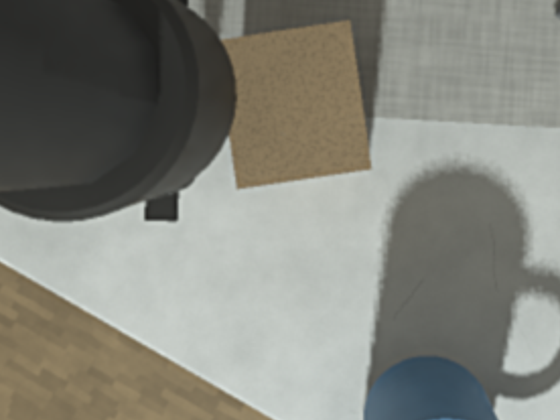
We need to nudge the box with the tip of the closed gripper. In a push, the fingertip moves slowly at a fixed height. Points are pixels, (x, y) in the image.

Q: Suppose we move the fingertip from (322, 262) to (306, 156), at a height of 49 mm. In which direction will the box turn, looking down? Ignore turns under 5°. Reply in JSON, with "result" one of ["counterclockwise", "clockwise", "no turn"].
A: {"result": "no turn"}
